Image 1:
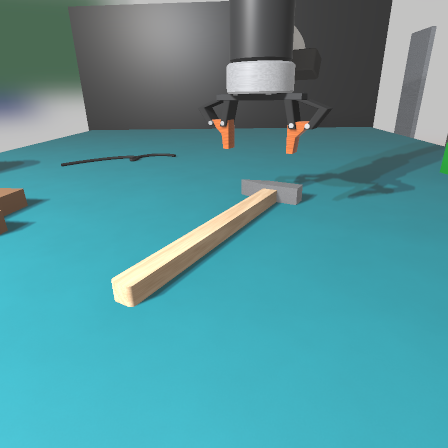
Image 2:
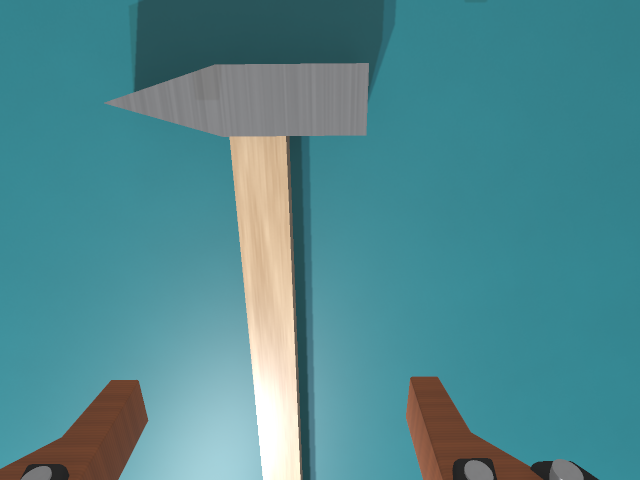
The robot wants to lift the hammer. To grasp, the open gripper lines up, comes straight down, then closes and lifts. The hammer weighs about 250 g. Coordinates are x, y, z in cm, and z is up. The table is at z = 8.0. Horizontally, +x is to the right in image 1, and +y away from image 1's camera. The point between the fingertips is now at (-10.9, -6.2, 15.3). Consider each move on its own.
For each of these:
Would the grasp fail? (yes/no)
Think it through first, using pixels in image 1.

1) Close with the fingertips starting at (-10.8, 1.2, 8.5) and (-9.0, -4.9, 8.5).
Open fingertips: (252, 192) and (273, 207)
Their height above the table: 0.5 cm
Way in: a finger hits the hammer at (250, 181).
Answer: yes

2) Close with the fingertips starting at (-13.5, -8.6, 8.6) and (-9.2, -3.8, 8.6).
Open fingertips: (234, 219) and (270, 204)
Their height above the table: 0.6 cm
Way in: a finger hits the hammer at (269, 194).
Answer: yes
